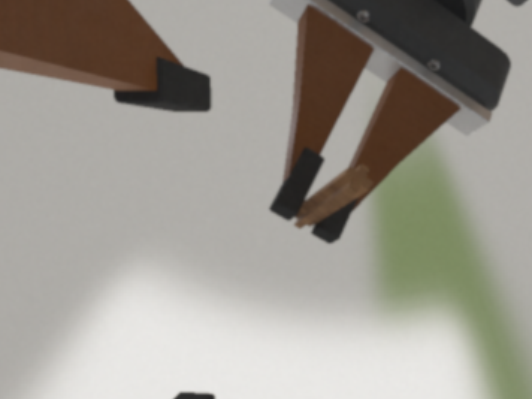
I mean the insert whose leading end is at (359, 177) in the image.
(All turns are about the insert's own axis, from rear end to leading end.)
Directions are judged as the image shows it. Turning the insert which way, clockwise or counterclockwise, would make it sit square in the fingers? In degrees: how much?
4° counterclockwise
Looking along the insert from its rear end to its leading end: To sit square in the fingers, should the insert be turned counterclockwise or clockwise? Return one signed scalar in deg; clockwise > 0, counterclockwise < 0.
4
